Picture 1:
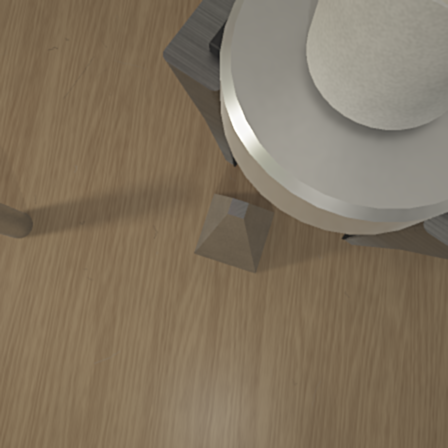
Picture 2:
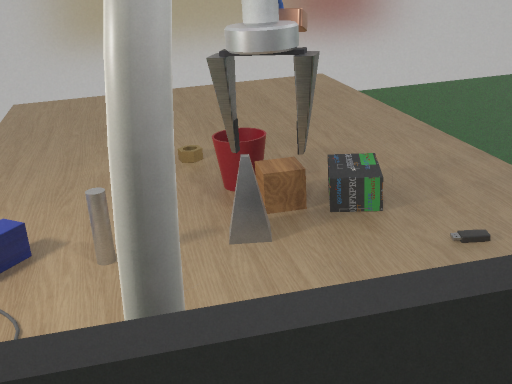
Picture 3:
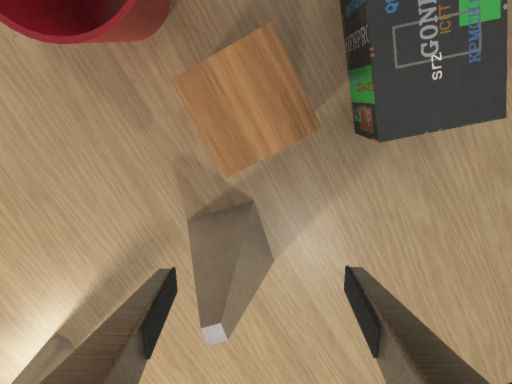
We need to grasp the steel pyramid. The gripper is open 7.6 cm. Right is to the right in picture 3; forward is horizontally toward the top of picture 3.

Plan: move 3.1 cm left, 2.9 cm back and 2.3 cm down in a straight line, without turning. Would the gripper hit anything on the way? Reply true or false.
false
